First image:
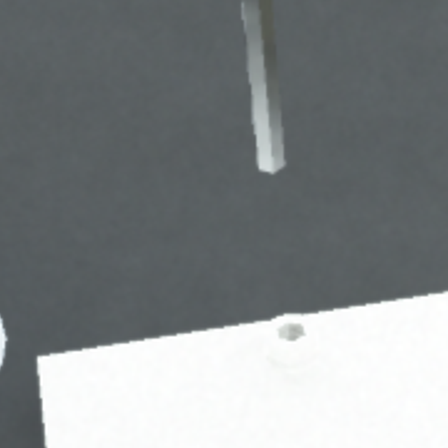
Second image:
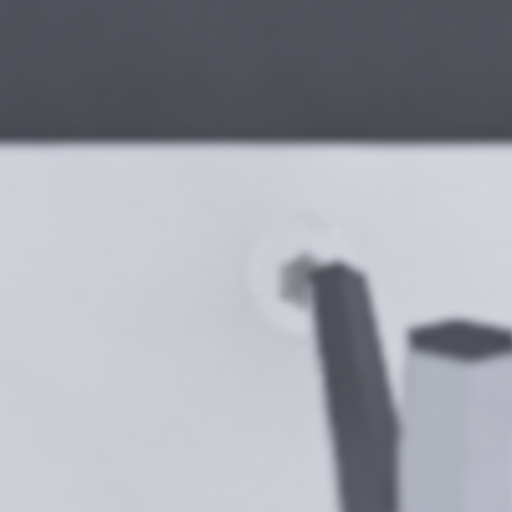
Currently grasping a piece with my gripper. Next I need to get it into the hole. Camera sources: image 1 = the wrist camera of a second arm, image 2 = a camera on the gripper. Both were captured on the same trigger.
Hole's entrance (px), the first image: (290, 331)
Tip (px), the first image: (270, 163)
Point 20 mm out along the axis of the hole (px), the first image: (282, 249)
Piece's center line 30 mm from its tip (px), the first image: (260, 42)
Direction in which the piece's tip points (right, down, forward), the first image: [-0.06, 0.55, 0.84]
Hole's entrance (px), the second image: (306, 281)
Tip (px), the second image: (336, 288)
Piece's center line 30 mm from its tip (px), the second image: (367, 458)
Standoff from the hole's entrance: 36.6 mm
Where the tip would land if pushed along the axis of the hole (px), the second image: (303, 238)
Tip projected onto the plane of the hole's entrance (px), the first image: (286, 318)
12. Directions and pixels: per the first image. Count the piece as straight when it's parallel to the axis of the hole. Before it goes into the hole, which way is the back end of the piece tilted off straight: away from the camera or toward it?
The back end is tilted 14° toward the camera.
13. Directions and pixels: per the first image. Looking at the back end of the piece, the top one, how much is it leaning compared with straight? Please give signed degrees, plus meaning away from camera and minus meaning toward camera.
-14°
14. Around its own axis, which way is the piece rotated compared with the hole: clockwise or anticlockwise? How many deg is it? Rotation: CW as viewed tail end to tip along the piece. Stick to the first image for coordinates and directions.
0 degrees
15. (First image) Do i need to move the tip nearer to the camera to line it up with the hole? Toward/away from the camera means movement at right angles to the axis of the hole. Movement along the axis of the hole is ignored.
Yes
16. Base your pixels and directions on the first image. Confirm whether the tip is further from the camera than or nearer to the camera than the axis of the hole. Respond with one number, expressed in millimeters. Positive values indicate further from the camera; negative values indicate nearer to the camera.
+3.9
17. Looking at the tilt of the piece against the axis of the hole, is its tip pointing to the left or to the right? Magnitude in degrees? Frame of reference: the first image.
Left, 1 degree
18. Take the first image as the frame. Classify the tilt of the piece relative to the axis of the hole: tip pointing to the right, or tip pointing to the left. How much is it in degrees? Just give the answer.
Left, 1 degree
